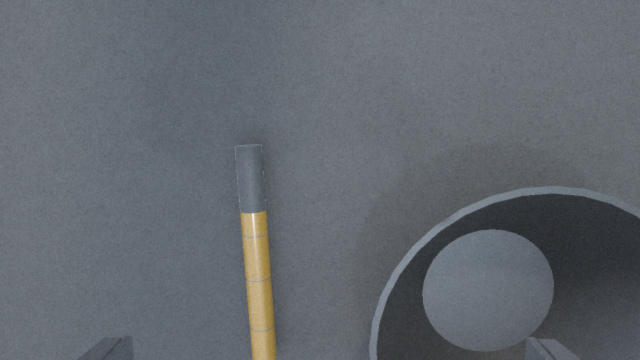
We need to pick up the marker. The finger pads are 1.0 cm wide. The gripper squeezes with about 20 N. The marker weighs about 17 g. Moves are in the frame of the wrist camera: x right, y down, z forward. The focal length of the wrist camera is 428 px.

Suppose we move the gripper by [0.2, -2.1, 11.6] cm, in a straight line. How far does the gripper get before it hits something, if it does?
About 9.1 cm
